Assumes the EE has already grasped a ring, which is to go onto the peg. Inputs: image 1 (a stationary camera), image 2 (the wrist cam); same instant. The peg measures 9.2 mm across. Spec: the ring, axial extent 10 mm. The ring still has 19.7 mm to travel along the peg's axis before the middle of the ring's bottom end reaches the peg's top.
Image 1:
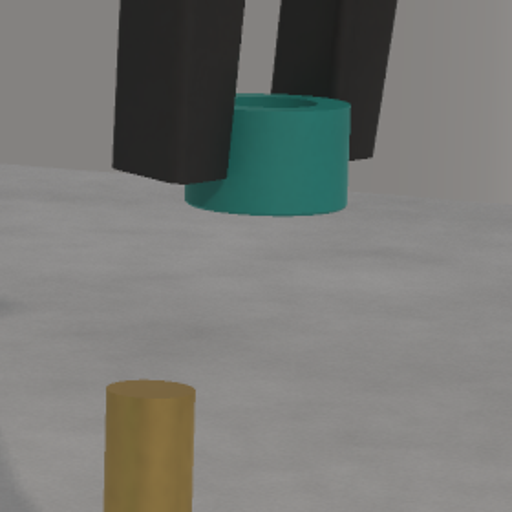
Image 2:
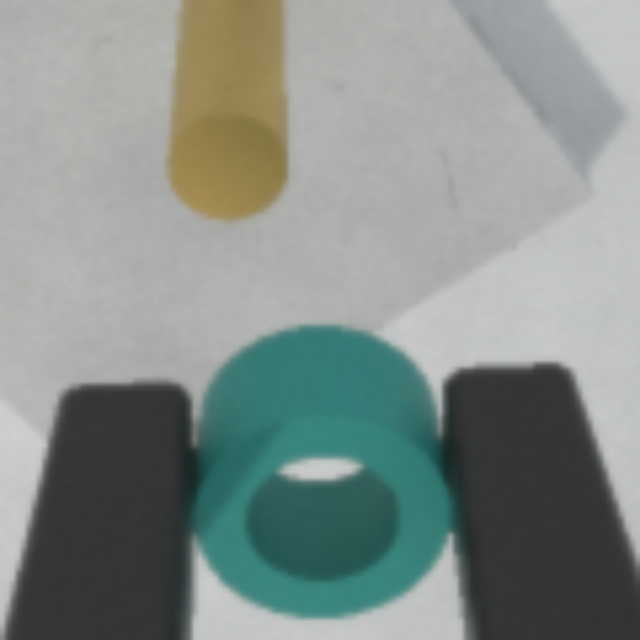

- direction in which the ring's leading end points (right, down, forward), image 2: [-0.03, -0.48, 0.88]
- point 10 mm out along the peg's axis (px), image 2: (225, 235)
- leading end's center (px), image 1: (265, 204)
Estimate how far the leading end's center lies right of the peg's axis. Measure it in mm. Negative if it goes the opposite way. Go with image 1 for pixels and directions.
11
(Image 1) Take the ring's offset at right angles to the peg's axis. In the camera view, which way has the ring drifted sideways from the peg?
To the right
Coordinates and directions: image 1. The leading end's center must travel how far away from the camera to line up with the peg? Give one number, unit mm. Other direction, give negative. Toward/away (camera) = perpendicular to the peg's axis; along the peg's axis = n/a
1
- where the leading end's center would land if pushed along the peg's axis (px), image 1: (259, 395)
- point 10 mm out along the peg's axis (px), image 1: (153, 293)
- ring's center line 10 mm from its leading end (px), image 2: (322, 516)
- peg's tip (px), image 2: (227, 167)
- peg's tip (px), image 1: (150, 389)
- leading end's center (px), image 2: (318, 422)
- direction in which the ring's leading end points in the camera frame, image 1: [-0.02, 0.99, 0.13]
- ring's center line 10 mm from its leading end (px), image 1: (268, 106)
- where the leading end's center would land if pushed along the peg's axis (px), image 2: (311, 270)
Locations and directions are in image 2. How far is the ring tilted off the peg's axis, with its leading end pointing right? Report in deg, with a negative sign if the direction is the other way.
0
